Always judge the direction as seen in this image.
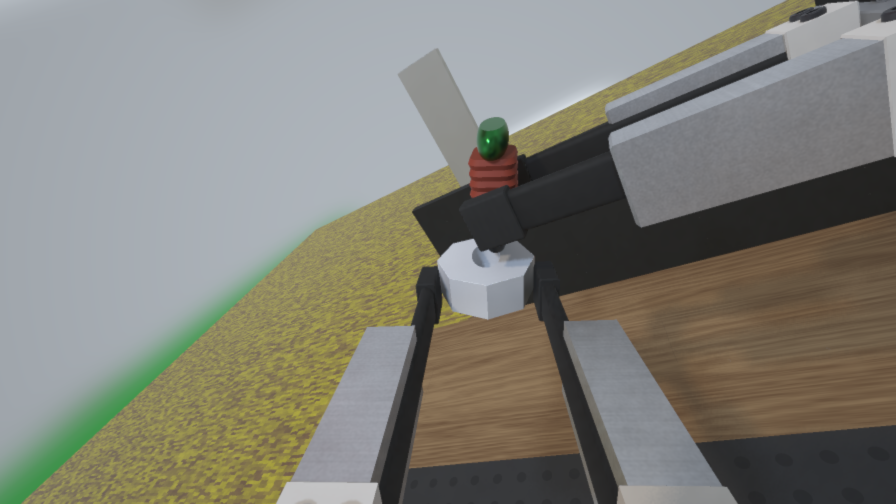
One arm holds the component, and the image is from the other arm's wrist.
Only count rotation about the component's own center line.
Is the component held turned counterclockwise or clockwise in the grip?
counterclockwise
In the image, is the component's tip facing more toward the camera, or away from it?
away
